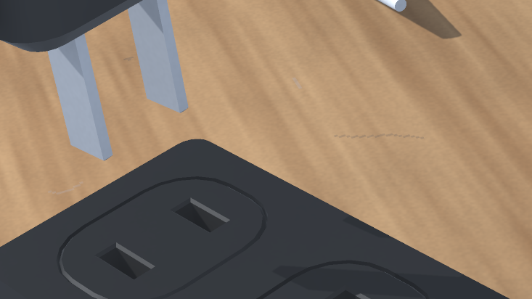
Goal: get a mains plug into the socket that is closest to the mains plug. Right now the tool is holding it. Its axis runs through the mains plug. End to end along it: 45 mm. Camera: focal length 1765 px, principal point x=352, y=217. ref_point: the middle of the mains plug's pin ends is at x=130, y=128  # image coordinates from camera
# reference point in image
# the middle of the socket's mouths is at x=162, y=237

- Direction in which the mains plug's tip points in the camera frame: [0.12, 0.81, 0.58]
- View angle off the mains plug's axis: 59 degrees
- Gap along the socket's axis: 17.6 mm
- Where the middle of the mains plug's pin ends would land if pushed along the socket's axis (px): x=156, y=241

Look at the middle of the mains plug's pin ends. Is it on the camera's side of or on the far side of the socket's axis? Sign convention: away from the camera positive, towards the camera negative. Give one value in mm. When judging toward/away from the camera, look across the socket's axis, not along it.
-0.5

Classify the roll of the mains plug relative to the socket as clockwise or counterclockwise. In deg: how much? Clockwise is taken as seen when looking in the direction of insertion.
4 degrees counterclockwise

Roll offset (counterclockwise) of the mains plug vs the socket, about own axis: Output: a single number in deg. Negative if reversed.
4

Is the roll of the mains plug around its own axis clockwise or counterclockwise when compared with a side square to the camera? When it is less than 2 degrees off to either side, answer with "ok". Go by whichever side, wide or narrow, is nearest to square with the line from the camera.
Counterclockwise
